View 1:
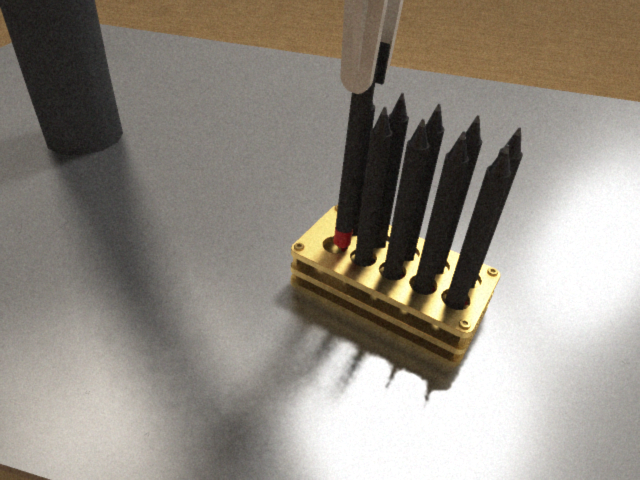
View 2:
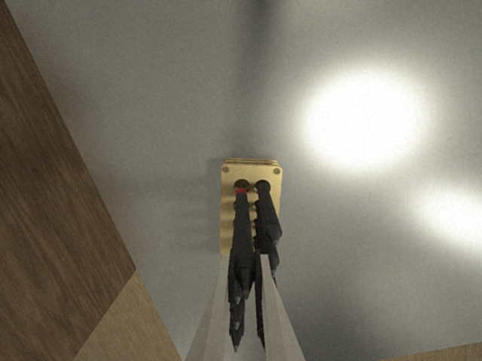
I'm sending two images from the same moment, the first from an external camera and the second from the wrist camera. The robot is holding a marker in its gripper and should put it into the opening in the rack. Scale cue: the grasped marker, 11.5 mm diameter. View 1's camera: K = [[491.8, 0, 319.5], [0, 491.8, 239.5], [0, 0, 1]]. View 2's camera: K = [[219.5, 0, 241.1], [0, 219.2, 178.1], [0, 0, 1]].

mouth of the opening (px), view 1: [335, 244]
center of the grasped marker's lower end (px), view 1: [341, 243]
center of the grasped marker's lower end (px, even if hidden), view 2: [241, 192]
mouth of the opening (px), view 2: [241, 186]
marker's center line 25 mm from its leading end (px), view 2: [241, 202]
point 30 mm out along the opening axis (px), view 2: [241, 197]
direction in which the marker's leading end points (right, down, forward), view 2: [-0.02, -0.29, 0.96]
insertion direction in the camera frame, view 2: [0.01, -0.28, 0.96]
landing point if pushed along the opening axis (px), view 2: [241, 191]
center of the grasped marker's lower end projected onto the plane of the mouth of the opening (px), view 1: [341, 247]
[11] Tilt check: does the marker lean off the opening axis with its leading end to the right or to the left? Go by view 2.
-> left
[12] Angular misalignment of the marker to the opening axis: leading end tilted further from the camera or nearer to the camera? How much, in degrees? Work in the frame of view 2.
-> 1° nearer
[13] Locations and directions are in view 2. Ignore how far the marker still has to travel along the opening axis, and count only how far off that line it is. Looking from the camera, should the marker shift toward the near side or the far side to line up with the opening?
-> Near side
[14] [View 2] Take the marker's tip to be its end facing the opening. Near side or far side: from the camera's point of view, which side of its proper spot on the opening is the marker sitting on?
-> Far side
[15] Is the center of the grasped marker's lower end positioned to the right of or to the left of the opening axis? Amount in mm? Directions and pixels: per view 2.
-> 0.4 mm left
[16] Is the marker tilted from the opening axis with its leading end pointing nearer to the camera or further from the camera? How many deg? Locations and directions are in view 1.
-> 1° nearer
